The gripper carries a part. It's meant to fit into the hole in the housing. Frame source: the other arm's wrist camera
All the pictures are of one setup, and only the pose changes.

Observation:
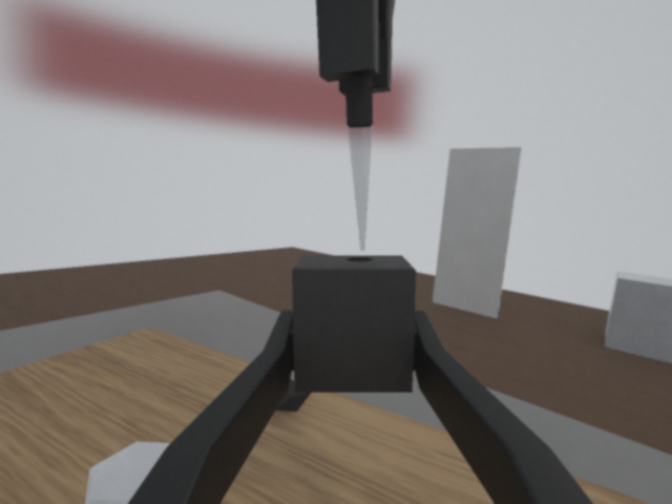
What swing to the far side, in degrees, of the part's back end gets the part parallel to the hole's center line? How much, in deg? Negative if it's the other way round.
8
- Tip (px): [362, 250]
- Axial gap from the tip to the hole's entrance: 4.1 mm

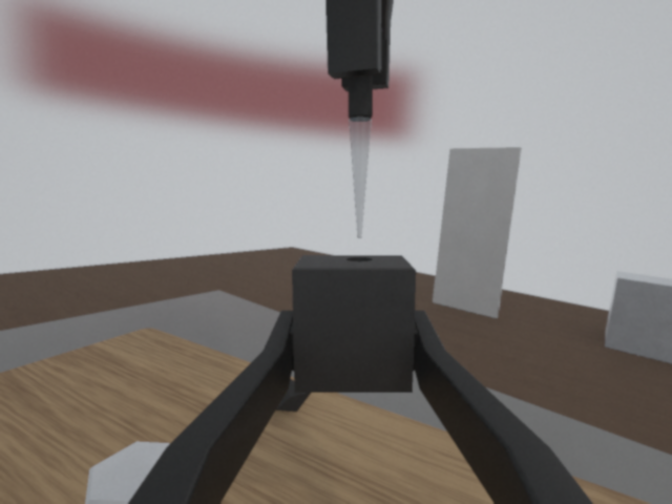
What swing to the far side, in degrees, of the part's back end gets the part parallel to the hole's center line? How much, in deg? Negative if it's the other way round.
0
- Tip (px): [359, 238]
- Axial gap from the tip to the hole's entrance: 8.2 mm

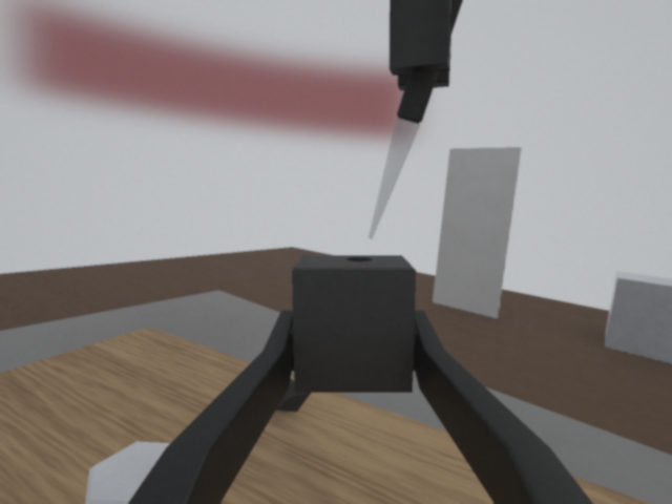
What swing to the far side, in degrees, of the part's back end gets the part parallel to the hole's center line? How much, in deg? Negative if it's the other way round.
11
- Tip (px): [370, 238]
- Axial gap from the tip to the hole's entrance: 8.3 mm
